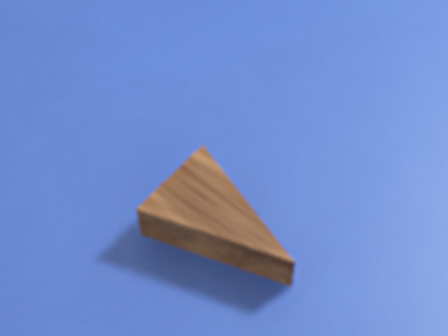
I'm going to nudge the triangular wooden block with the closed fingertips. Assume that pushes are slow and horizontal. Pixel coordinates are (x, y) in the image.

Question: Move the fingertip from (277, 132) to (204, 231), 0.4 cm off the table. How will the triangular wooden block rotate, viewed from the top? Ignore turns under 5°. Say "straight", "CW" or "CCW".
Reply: CCW
